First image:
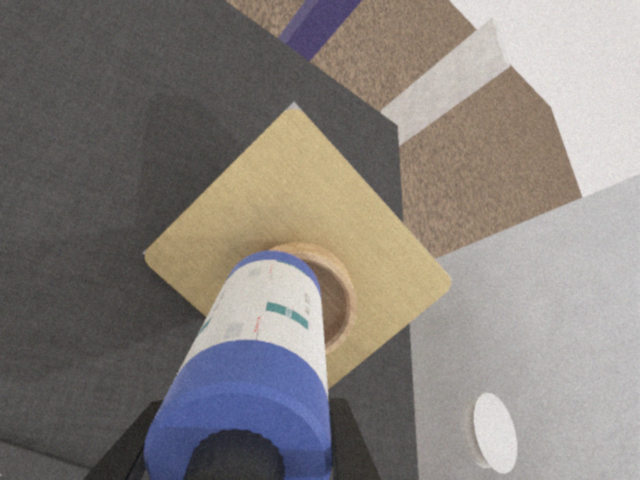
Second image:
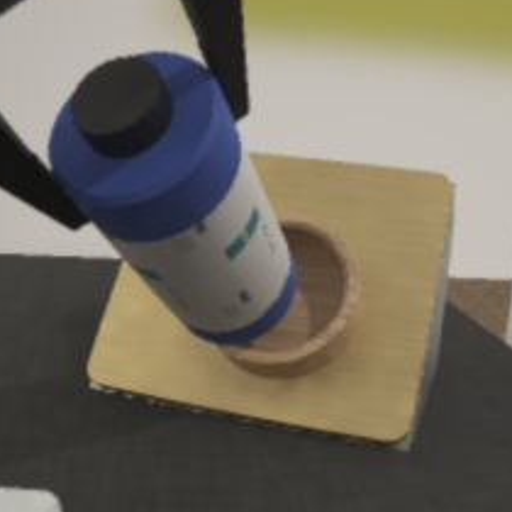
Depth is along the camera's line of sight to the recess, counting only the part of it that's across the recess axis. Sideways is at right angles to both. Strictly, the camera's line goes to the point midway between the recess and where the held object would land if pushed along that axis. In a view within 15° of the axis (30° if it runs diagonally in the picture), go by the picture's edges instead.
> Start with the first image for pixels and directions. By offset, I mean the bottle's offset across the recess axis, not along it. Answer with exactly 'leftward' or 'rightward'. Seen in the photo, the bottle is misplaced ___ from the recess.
leftward

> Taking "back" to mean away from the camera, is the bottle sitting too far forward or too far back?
too far forward

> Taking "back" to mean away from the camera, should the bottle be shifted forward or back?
back
